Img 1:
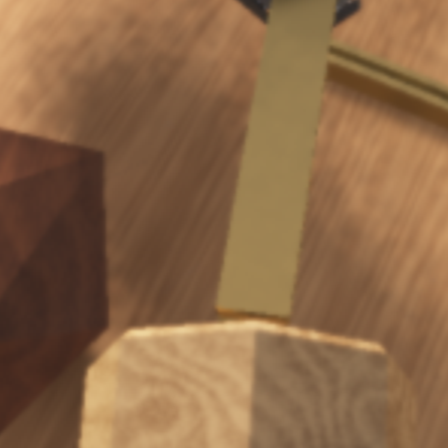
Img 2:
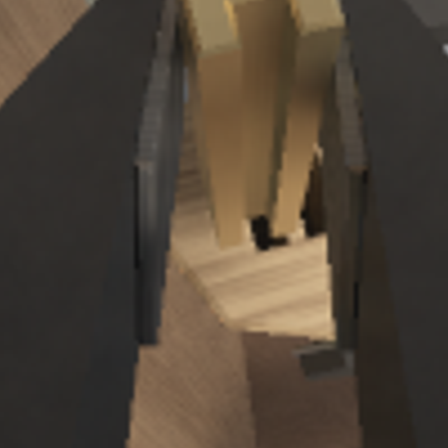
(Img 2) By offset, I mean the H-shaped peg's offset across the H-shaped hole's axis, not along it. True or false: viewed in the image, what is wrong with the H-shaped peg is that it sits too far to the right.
False

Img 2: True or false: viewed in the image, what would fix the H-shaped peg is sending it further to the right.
True

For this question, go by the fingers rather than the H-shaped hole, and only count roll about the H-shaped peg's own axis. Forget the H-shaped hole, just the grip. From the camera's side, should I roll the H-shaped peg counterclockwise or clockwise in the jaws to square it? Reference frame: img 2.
clockwise

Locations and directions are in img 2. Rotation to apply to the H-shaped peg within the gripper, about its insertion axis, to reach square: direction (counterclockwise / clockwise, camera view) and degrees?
clockwise, 15°

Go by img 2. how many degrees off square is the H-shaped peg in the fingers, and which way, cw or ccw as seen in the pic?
15° ccw

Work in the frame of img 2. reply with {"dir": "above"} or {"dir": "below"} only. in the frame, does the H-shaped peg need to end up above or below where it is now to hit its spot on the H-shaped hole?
{"dir": "above"}

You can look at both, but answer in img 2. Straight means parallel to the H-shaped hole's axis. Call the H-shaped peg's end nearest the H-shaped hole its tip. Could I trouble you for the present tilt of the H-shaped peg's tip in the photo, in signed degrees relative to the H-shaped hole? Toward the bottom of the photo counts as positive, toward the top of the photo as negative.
+5°
